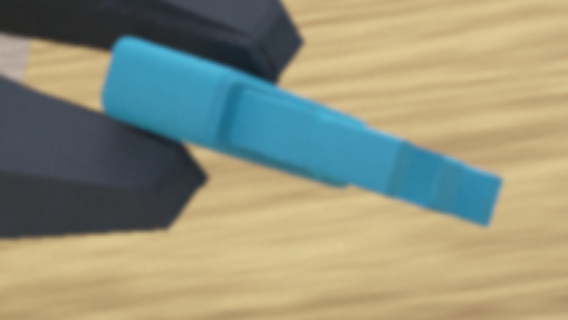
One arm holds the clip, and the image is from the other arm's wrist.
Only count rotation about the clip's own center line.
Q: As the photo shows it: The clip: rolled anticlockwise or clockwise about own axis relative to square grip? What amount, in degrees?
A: 28° anticlockwise
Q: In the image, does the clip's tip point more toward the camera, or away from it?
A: toward
